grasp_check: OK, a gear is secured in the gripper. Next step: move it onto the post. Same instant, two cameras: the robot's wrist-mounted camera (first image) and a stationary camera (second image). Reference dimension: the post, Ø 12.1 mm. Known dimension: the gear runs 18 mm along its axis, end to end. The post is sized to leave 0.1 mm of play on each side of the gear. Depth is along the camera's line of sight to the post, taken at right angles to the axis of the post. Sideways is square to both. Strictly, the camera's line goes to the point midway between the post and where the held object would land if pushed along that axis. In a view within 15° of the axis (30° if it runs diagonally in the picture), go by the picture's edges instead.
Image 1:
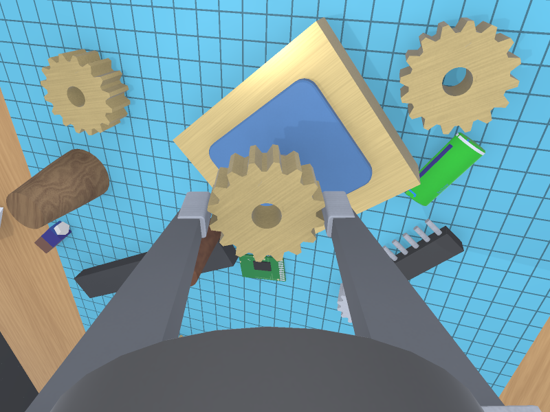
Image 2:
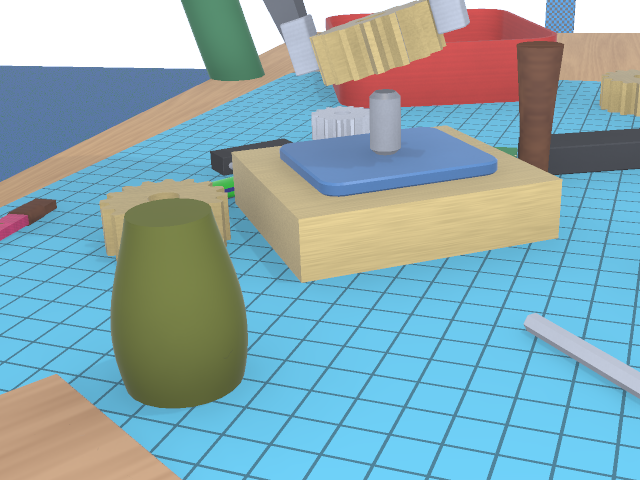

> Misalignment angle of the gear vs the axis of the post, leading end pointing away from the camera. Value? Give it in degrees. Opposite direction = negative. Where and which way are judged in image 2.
-4
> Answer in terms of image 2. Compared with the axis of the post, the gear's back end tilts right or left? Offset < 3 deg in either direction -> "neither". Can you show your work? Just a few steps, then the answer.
Leading end at (384, 65)
10 mm back along its center line: (376, 39)
If it were straight, that would be at (384, 38)
The difference has a component of 7.4 px left
At about 2.66 px/mm, that's 7.4 / 2.66 = 2.8 mm
Its back end leans asin(2.8 / 10) = 16° that way, so its leading end points right
Answer: Left
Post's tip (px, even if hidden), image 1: (272, 184)
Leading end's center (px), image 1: (266, 194)
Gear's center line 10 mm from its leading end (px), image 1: (266, 205)
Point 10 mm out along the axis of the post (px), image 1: (266, 194)
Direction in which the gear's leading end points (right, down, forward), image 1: [-0.02, -0.51, 0.86]
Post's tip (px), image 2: (384, 91)
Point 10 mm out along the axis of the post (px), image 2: (384, 65)
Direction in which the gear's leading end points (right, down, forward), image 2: [0.31, 0.91, 0.26]
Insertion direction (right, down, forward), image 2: [0.04, 0.93, 0.36]
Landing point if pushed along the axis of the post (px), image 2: (384, 91)
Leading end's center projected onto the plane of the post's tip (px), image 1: (272, 184)
